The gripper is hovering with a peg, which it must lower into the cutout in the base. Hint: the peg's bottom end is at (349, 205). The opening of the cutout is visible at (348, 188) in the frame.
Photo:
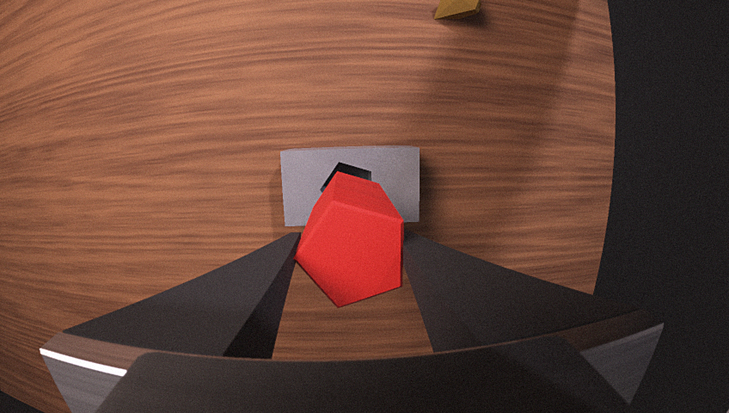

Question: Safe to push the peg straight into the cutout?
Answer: Yes. It's lined up and straight, so push it straight in.
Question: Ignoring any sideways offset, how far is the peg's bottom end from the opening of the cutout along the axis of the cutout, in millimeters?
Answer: Hard to tell when looking along the axis: about 37 to 59 mm. A side view would help.
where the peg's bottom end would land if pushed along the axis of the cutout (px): (348, 188)
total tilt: 0.0°
